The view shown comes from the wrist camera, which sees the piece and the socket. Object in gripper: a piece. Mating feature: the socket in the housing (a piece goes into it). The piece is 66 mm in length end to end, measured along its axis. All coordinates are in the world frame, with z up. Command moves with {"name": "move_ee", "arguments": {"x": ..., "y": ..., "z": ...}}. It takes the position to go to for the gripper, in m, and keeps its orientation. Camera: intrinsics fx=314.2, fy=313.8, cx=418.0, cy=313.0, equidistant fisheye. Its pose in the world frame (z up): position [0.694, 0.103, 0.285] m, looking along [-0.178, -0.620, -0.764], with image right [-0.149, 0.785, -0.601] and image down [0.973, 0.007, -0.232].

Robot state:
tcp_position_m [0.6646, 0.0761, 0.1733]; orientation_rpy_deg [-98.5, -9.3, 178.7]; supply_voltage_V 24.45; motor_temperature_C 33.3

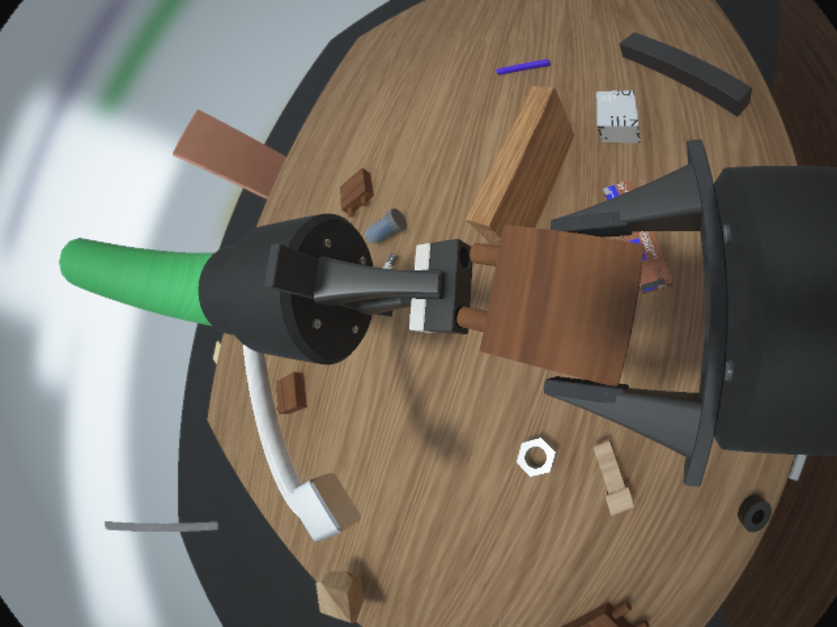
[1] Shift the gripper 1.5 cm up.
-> {"name": "move_ee", "arguments": {"x": 0.6646, "y": 0.0761, "z": 0.1883}}
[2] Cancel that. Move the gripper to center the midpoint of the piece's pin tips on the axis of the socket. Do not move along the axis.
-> {"name": "move_ee", "arguments": {"x": 0.6635, "y": 0.0761, "z": 0.1672}}
